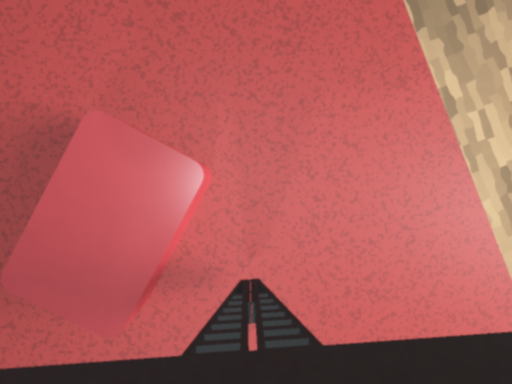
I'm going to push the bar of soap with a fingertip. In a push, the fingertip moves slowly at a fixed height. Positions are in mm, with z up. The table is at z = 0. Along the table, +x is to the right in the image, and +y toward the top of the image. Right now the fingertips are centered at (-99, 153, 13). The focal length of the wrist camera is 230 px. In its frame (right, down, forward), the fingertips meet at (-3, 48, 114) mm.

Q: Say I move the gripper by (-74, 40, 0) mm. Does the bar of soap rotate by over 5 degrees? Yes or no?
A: No

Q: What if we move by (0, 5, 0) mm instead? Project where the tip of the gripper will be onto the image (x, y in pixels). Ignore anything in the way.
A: (250, 277)

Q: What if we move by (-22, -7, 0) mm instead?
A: (205, 302)

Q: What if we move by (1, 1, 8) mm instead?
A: (252, 294)
